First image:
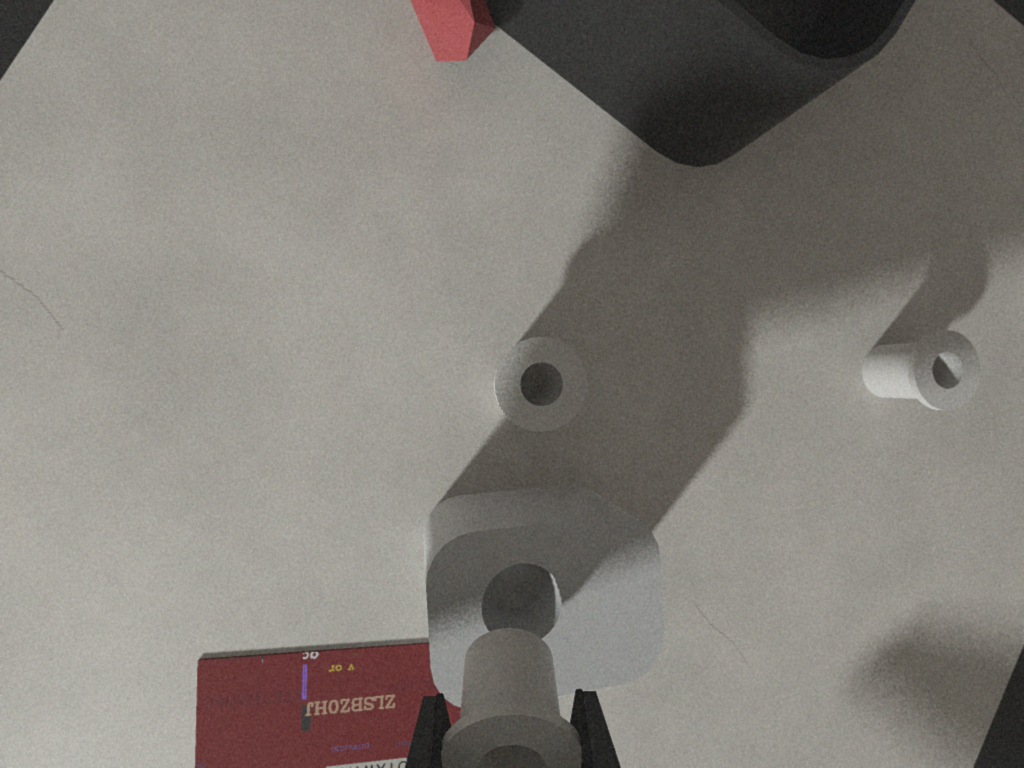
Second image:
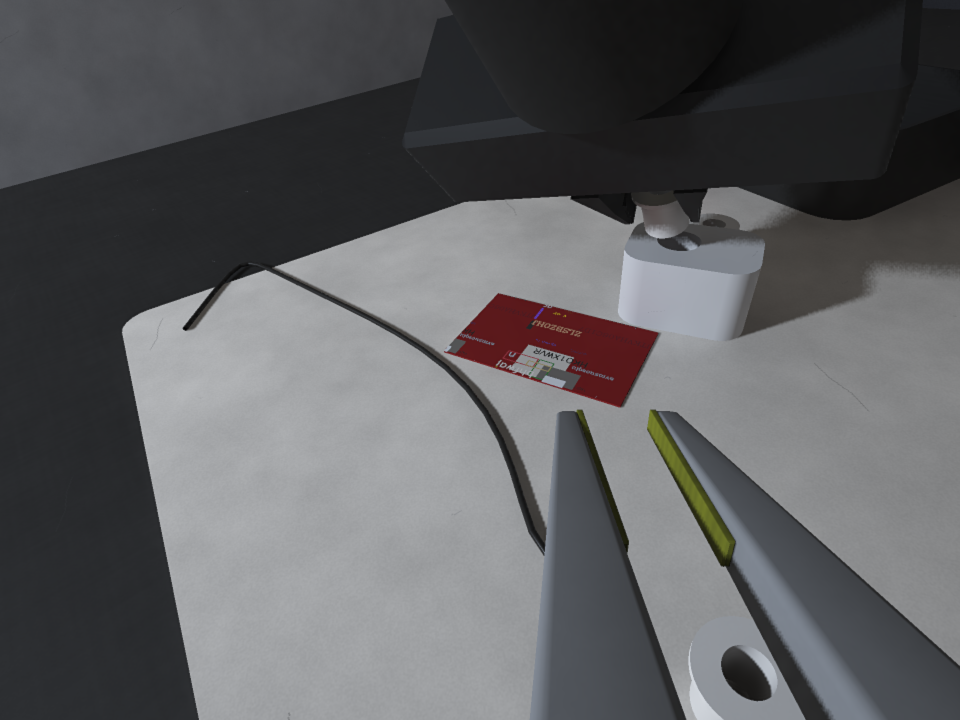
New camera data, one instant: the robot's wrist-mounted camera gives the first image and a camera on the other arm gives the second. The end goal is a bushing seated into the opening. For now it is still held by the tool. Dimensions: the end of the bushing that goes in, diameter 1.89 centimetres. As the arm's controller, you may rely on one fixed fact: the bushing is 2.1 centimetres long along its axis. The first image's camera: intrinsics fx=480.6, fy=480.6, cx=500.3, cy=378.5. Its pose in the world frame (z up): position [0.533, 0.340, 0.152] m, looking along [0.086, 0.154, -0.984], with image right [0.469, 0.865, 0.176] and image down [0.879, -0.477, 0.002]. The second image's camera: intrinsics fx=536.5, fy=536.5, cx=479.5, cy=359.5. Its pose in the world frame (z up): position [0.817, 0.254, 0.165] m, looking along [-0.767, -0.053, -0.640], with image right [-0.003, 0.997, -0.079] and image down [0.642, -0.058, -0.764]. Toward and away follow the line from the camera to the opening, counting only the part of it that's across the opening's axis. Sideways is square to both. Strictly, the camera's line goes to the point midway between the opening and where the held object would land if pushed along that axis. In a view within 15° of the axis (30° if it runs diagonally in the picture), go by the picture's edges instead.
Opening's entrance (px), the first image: (522, 604)
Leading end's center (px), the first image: (508, 663)
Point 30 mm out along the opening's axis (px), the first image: (560, 684)
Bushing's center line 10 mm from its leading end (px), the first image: (510, 708)
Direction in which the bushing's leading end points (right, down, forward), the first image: [-0.01, -0.31, 0.95]
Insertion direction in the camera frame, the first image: [-0.18, 0.00, 0.98]
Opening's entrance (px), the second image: (679, 240)
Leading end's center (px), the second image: (666, 223)
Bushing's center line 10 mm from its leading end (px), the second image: (664, 205)
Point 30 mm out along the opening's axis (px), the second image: (690, 176)
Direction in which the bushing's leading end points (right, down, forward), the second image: [0.36, 0.58, 0.74]
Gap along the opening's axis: 11 mm
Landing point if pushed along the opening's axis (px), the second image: (663, 245)
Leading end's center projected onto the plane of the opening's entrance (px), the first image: (499, 636)
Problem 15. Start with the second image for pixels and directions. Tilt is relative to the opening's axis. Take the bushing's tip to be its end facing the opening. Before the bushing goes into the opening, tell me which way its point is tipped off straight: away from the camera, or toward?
Away
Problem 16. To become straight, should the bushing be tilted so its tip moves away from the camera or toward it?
It should be tilted so its tip moves toward the camera.
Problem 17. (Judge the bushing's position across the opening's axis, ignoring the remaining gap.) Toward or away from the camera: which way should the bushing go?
Away from the camera
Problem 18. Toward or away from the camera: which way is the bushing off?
Toward the camera
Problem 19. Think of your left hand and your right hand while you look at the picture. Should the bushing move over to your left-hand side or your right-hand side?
It should move over to the right-hand side.
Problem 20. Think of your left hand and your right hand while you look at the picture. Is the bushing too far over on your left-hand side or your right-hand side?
It's too far over on the left-hand side.
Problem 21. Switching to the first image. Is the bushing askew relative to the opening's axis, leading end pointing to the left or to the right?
Right
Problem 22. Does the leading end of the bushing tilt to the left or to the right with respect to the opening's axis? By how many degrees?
15° right
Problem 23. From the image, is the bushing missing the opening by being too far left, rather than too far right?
Yes
